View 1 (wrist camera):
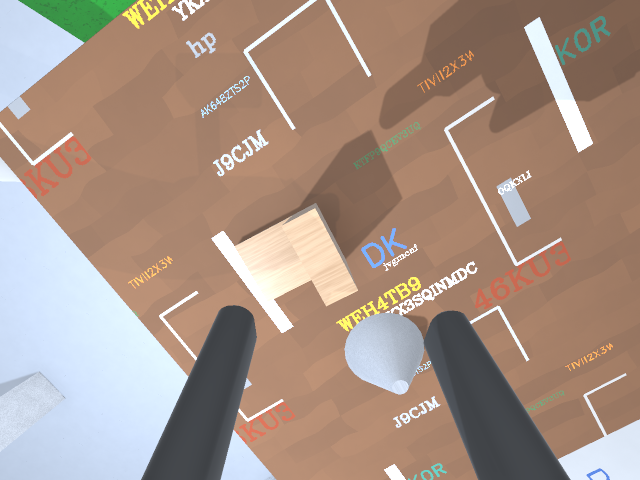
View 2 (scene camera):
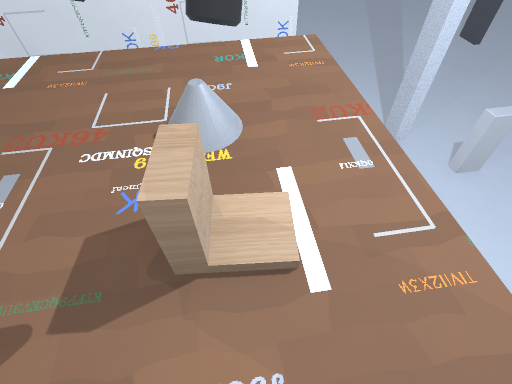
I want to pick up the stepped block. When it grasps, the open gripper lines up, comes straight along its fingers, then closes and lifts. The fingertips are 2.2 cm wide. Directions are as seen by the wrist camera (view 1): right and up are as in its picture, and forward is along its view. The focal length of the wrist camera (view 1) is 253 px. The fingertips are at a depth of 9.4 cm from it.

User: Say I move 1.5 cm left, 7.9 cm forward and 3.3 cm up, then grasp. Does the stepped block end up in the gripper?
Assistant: Yes

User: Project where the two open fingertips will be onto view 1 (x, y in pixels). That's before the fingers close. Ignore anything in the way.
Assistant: [263, 237] and [356, 240]

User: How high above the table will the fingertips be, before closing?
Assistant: 5.5 cm
